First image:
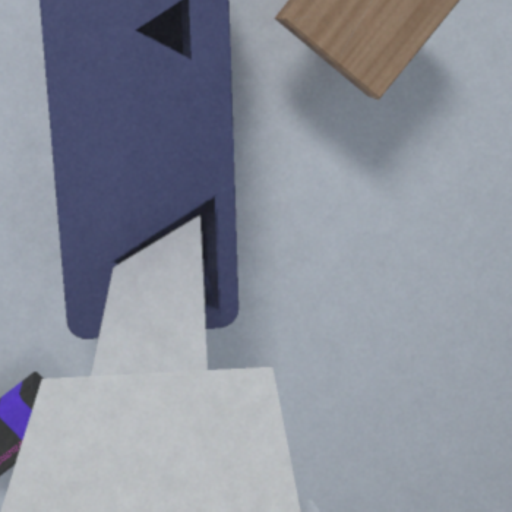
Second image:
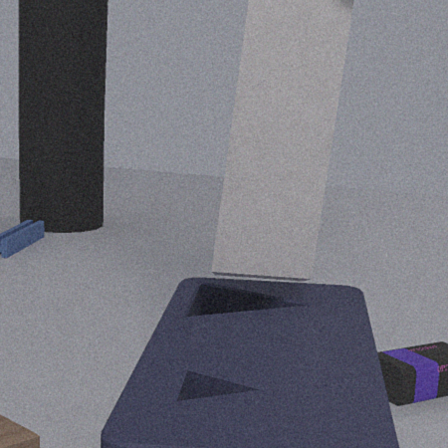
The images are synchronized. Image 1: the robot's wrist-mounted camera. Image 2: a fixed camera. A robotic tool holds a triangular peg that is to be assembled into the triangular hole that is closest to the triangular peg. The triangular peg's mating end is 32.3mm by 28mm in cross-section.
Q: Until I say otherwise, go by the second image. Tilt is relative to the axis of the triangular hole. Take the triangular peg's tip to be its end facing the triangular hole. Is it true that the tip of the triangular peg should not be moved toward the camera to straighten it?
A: Yes
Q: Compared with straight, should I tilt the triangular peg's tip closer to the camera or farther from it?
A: Farther from the camera.
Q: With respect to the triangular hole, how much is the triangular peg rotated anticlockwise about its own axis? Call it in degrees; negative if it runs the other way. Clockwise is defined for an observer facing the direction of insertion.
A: 1
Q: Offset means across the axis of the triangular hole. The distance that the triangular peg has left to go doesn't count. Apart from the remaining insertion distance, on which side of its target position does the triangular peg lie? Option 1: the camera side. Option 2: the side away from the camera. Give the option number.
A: 1
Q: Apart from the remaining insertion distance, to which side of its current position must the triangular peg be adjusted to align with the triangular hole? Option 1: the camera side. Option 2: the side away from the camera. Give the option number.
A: 2
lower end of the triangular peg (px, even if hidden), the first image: [172, 263]
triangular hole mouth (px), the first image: [182, 257]
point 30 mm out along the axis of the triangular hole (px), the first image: [191, 292]
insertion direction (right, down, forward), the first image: [-0.10, -0.20, 0.97]
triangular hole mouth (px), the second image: [232, 299]
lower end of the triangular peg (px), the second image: [246, 273]
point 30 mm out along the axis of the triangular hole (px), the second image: [236, 198]
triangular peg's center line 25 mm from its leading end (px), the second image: [259, 186]
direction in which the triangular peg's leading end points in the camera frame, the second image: [-0.14, 0.98, 0.15]
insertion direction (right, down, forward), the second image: [-0.04, 0.97, 0.26]
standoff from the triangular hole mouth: 8.6 mm
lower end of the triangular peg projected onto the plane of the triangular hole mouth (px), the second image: [245, 302]
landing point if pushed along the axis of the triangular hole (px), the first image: [171, 254]
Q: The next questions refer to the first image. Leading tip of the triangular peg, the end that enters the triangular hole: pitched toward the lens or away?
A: Toward the lens
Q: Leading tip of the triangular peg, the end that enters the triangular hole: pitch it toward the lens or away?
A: Away
